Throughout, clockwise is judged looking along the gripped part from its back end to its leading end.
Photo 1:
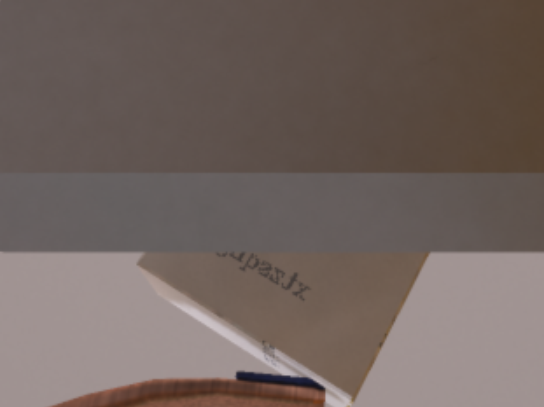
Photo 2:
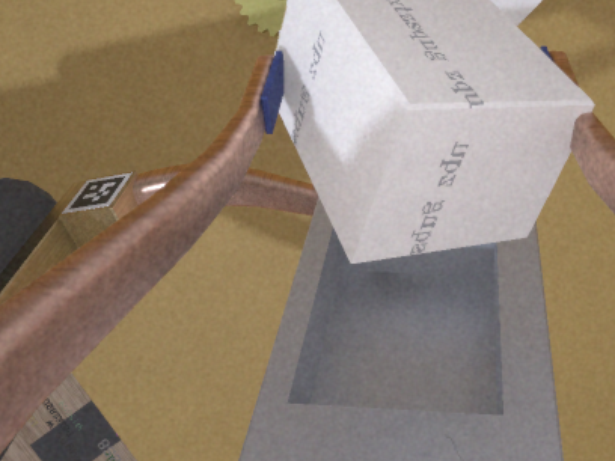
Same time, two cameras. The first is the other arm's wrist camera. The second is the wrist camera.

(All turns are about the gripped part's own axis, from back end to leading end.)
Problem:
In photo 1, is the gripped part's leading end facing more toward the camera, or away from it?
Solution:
Toward
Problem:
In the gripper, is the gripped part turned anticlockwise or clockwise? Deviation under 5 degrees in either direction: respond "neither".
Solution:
Anticlockwise
